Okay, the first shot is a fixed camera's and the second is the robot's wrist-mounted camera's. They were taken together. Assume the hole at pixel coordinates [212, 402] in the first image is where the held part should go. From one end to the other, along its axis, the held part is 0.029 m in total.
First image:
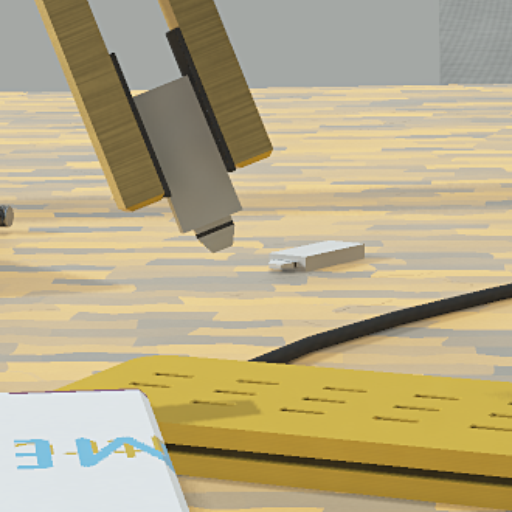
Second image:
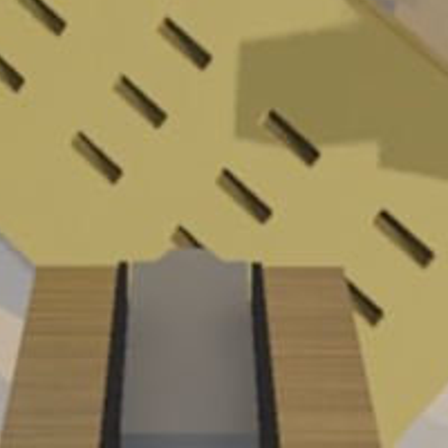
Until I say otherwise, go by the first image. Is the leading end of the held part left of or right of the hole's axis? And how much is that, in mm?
right, 2 mm

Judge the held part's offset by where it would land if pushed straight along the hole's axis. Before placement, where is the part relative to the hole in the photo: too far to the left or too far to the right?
It's too far to the right.

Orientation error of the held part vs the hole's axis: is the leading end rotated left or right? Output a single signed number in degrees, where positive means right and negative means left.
+20.4

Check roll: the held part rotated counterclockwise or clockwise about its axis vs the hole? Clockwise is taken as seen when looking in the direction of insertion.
counterclockwise

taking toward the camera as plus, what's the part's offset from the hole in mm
-5 mm

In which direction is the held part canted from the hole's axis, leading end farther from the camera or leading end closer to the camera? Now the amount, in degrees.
closer, 4.6 degrees

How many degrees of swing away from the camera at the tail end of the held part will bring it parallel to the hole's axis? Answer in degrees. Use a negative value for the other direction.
-4.6
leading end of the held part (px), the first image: (222, 249)
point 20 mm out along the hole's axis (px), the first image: (209, 282)
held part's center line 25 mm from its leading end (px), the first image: (166, 109)
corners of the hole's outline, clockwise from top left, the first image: (189, 402), (195, 399), (236, 403), (230, 405)
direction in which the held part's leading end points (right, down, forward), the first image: [0.37, 0.93, -0.03]
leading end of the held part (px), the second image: (189, 251)
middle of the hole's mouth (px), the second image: (289, 138)
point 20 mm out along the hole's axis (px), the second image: (236, 195)
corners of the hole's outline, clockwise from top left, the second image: (270, 108), (321, 153), (309, 168), (258, 123)
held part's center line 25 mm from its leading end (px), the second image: (189, 420)
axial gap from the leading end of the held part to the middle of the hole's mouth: 25 mm
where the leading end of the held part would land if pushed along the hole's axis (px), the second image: (261, 173)
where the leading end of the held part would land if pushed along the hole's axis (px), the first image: (226, 396)
